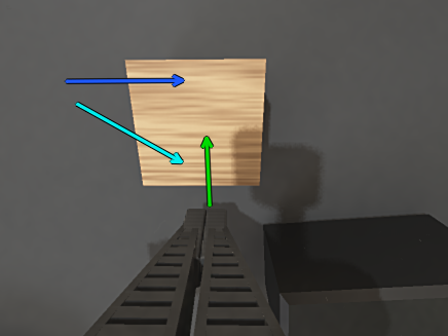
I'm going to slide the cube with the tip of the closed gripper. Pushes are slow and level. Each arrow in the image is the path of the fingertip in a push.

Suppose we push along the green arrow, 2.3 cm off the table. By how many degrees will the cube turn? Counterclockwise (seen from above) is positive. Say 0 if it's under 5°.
0
